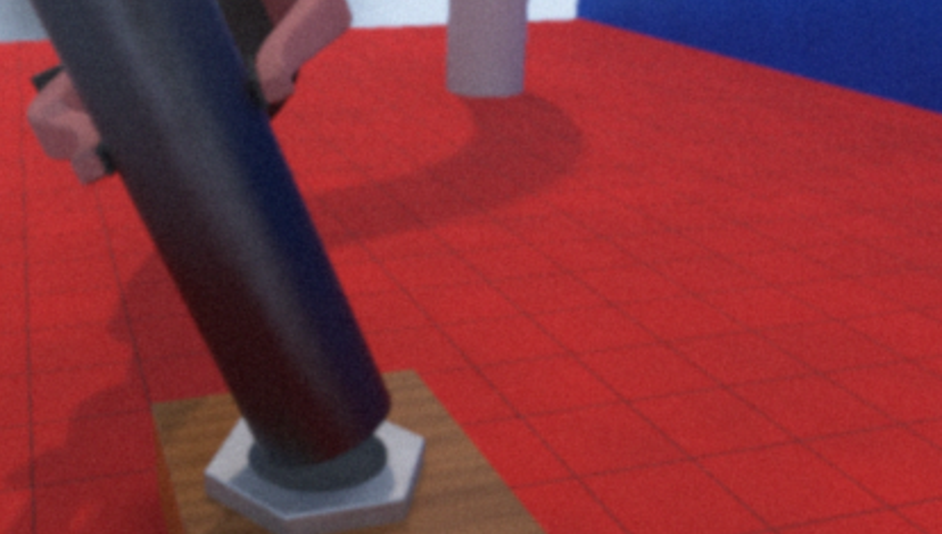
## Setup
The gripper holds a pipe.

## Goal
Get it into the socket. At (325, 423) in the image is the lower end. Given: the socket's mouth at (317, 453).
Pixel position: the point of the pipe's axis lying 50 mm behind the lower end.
(233, 230)
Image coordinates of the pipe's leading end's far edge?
(325, 390)
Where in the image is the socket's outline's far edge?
(317, 419)
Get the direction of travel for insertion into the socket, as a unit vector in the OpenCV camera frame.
[0.00, 0.92, 0.39]
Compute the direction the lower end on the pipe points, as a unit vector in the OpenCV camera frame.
[0.38, 0.84, 0.38]
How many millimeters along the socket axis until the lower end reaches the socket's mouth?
8.4 mm
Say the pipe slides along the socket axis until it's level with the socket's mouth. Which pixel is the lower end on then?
(326, 456)
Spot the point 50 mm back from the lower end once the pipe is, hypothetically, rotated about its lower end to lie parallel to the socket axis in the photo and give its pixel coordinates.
(324, 212)
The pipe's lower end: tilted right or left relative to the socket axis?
Right
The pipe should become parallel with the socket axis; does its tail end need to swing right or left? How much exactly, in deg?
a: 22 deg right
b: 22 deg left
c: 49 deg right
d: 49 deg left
a
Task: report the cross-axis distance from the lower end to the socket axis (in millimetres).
2.1 mm
